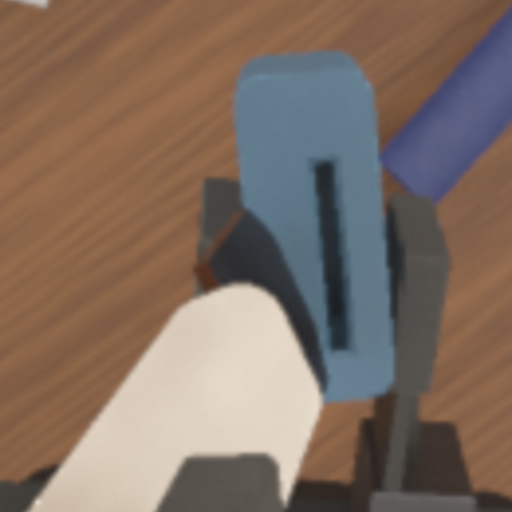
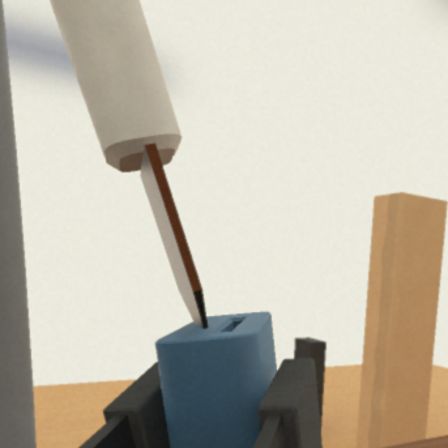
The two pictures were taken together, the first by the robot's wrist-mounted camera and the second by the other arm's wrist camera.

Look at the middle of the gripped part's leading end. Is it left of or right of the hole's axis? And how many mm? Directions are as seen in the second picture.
6 mm left
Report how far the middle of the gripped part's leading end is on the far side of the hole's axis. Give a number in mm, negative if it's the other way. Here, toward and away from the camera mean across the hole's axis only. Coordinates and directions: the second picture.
-1
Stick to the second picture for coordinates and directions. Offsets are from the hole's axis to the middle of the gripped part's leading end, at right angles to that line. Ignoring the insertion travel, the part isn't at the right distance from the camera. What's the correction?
Move it farther from the camera.
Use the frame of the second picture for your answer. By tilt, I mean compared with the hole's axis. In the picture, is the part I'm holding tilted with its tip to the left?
No
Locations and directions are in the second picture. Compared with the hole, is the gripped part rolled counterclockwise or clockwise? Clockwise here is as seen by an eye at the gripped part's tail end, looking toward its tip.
counterclockwise
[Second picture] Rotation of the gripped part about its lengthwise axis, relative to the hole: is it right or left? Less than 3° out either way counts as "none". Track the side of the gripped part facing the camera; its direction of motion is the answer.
right
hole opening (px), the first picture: [332, 259]
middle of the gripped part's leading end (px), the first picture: [292, 281]
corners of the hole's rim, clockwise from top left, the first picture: [313, 163], [333, 162], [350, 351], [330, 353]
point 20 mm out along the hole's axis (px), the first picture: [338, 293]
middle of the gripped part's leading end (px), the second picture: [201, 326]
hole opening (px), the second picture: [230, 323]
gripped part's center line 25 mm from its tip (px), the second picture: [162, 209]
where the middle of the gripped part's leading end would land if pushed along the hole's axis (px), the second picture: [201, 327]
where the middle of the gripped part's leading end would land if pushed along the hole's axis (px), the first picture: [292, 281]
